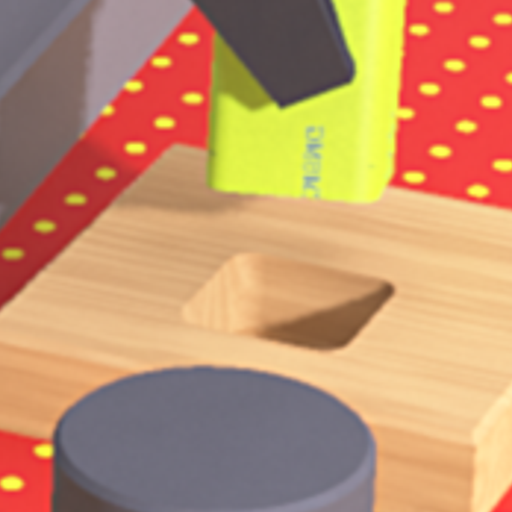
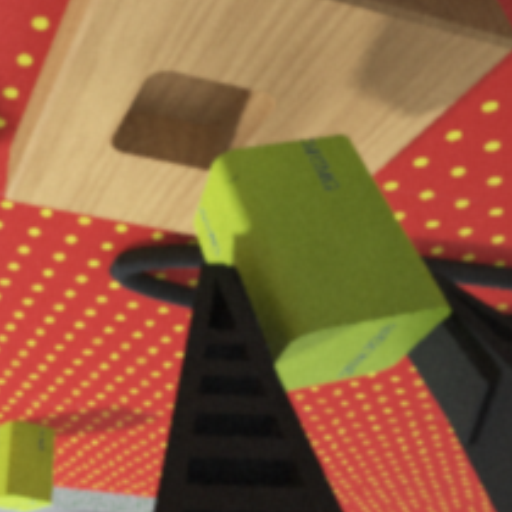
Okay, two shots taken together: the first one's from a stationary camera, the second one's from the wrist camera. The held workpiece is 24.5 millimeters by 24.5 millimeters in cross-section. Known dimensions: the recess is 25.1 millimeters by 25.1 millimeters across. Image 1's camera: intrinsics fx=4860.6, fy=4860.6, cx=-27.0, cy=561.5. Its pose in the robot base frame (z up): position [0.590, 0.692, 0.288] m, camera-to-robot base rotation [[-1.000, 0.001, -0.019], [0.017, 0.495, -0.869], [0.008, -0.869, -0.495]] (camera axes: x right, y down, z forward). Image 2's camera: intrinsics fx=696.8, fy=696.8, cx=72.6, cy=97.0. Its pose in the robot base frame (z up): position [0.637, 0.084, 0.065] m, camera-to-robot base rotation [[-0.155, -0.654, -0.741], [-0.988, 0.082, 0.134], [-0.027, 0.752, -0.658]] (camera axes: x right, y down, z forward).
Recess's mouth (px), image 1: (288, 301)
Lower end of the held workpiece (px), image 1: (299, 178)
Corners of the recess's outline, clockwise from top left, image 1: (240, 249), (404, 283), (339, 356), (171, 319)
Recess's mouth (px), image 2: (189, 124)
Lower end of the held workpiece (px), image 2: (268, 184)
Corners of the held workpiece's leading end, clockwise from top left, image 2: (217, 150), (356, 131), (310, 211), (189, 230)
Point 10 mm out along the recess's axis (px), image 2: (194, 168)
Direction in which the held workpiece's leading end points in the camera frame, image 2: [-0.20, -0.74, 0.64]
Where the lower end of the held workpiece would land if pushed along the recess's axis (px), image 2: (257, 125)
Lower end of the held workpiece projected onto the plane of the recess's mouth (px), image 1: (295, 262)
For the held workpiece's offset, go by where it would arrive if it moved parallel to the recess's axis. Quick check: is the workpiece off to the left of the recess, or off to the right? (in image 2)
It's off to the right.
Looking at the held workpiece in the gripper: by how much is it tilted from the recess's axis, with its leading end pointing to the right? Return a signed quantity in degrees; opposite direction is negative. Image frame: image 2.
-13
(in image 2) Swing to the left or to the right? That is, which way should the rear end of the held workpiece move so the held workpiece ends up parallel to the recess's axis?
Left
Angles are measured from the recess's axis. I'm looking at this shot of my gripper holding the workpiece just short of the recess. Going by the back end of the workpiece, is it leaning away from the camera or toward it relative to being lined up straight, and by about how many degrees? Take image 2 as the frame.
Away from the camera, 4°
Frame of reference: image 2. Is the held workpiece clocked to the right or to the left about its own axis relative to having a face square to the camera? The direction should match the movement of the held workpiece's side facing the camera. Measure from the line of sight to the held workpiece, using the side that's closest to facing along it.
Right
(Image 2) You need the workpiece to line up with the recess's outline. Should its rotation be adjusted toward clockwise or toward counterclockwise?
It should be adjusted toward clockwise.
